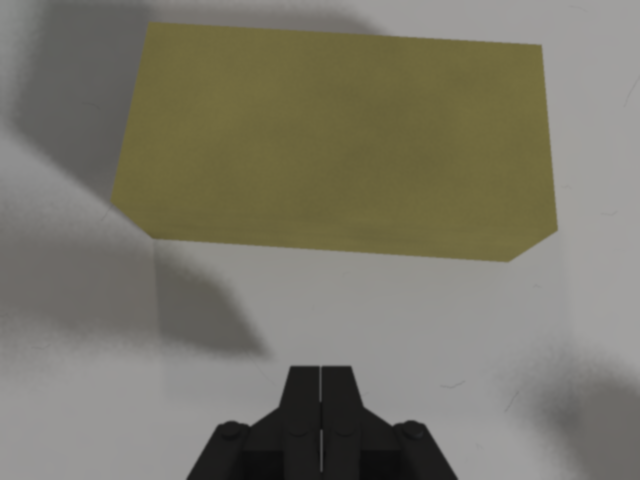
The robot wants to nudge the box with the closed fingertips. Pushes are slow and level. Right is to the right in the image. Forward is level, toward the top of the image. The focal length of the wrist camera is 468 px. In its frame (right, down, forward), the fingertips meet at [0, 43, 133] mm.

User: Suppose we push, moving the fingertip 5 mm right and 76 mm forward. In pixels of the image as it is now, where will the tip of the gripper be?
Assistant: [336, 150]

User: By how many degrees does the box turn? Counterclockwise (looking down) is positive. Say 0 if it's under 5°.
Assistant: 0

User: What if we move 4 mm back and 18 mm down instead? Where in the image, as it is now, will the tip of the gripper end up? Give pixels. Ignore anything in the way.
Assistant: [320, 404]
